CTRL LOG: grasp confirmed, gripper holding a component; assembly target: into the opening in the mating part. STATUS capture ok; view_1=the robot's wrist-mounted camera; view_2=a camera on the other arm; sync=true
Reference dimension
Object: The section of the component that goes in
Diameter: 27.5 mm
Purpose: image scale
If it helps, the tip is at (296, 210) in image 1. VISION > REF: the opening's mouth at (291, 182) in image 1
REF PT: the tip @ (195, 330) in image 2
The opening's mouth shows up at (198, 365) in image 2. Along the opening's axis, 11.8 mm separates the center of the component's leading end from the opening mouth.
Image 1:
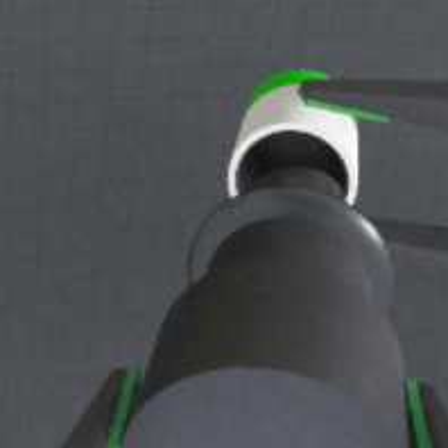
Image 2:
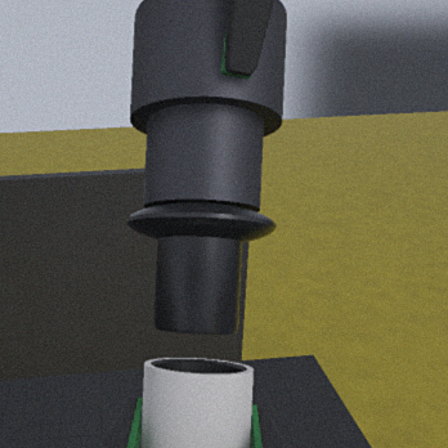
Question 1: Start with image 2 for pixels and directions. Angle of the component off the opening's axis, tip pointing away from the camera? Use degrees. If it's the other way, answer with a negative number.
0
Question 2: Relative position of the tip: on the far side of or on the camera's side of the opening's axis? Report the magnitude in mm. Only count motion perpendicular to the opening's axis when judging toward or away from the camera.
camera's side, 2.9 mm
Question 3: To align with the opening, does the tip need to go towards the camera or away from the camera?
away
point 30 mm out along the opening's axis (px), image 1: (283, 235)
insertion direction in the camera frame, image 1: [0.18, -0.40, 0.90]
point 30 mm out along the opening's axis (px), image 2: (202, 275)
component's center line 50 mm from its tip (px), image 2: (202, 177)
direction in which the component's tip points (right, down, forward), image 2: [-0.05, 1.00, 0.00]
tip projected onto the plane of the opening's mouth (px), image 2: (193, 366)
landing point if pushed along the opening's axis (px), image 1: (299, 190)
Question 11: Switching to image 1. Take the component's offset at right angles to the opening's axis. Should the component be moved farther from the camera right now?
No
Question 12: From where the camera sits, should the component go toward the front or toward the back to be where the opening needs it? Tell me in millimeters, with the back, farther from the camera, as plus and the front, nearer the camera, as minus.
-2.1 mm
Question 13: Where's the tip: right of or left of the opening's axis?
right
